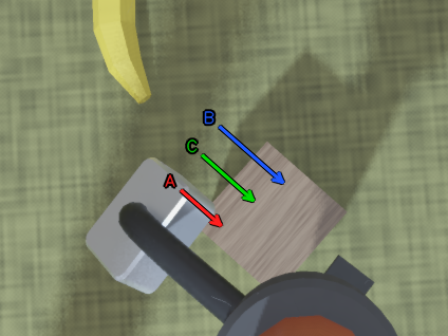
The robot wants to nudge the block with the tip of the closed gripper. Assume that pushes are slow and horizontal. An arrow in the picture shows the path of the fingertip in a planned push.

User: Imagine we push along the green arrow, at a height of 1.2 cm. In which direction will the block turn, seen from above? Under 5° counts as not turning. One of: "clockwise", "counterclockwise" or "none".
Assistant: none
